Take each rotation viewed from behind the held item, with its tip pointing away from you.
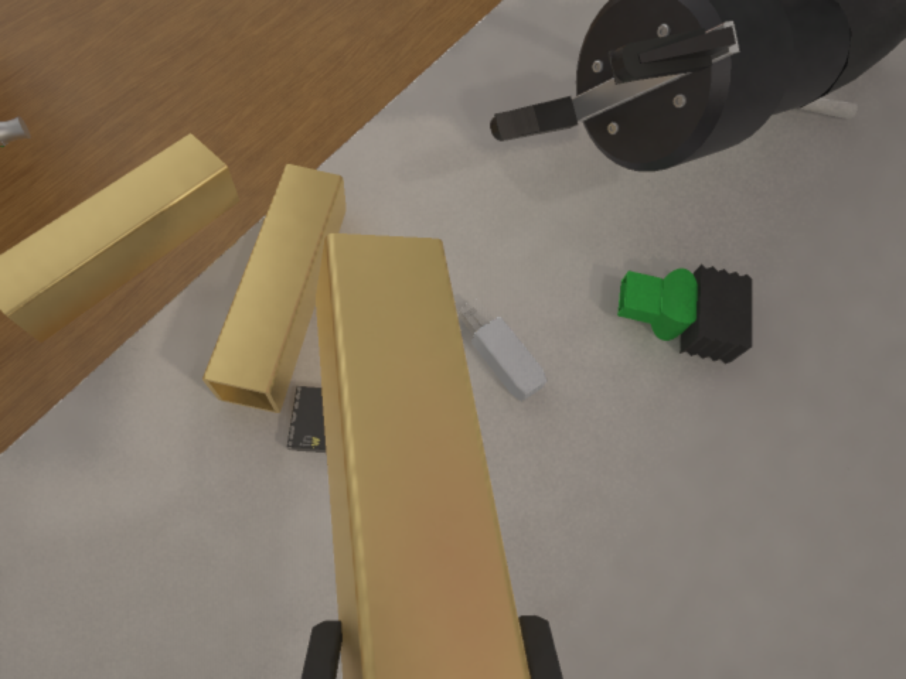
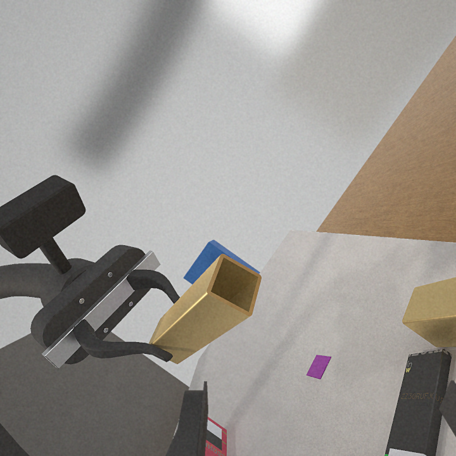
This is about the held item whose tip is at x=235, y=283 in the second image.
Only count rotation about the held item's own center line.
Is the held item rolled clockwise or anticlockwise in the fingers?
clockwise
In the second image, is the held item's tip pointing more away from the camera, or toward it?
toward
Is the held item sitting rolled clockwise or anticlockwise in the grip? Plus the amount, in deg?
clockwise, 15 degrees
